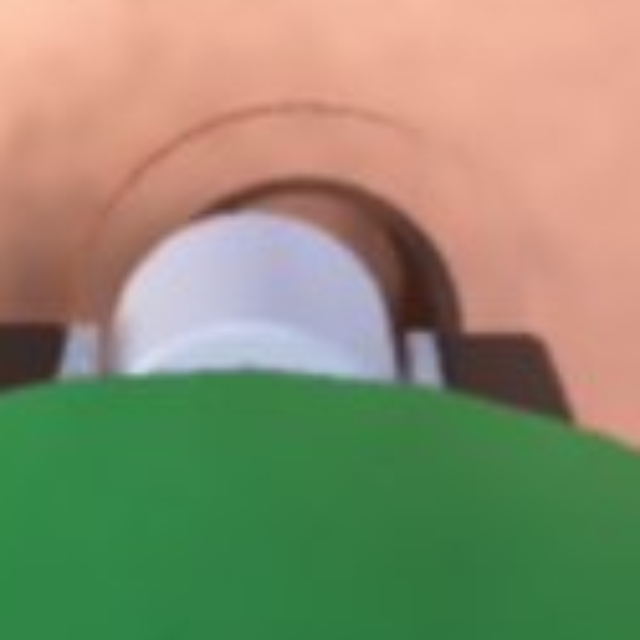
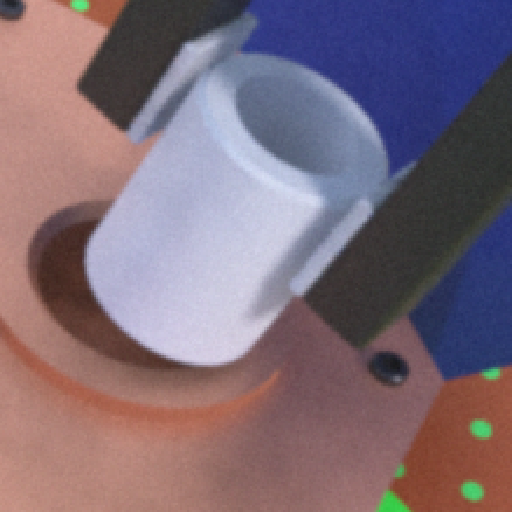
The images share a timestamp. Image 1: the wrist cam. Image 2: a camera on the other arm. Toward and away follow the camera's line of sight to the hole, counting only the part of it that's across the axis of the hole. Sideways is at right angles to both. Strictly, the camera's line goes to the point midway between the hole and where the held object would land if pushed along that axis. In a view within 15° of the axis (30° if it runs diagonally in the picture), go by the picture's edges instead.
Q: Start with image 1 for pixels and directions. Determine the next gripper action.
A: Tilt the held part's tail end 8.1° right and 5.9° up in the image, pivoting on its leading end. Move the held part 4.9 mm right. Then slide it straight in.
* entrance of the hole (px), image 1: (299, 343)
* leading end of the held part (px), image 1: (251, 347)
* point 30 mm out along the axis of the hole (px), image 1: (359, 430)
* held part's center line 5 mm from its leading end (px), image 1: (250, 365)
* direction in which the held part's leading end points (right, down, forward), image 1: [0.02, -0.36, 0.93]
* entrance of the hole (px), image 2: (139, 280)
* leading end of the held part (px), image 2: (172, 287)
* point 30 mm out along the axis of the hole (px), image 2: (211, 115)
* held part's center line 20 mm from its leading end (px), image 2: (249, 187)
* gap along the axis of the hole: 3.4 mm
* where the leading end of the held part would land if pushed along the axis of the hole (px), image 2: (165, 305)
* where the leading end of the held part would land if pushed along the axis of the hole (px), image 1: (246, 338)
